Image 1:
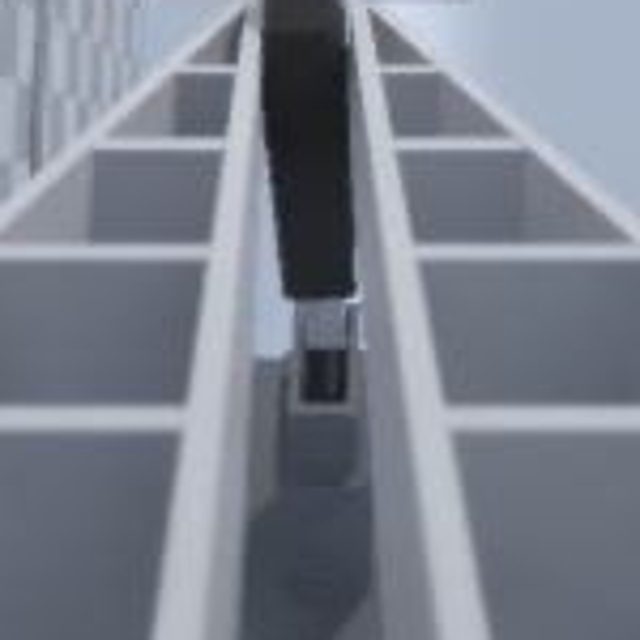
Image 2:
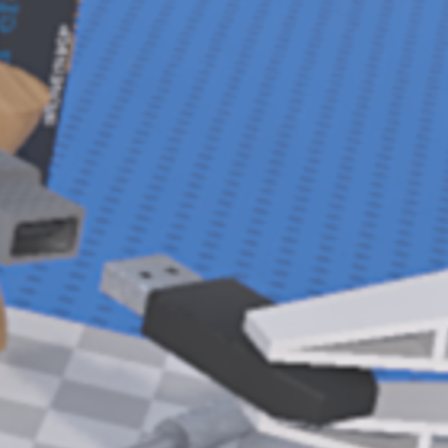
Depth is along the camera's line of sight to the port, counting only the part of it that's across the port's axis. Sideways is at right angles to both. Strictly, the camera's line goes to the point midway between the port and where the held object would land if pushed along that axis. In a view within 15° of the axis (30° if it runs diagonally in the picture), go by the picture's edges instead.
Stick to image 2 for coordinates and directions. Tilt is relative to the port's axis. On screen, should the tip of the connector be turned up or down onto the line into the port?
down
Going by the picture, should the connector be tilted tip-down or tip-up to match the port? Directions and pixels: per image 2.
tip-down
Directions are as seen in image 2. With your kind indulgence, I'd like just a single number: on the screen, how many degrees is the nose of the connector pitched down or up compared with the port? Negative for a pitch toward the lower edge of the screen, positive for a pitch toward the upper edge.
+2°
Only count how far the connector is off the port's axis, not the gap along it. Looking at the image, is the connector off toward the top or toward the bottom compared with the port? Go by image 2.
It's off toward the top of the image.
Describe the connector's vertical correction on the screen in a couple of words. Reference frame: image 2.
Move it down
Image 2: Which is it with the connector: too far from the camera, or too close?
Too far from the camera, 3.2 mm.
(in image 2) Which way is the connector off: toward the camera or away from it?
Away from the camera, 3.2 mm.
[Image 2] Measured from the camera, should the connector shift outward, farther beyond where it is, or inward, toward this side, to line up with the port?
Inward
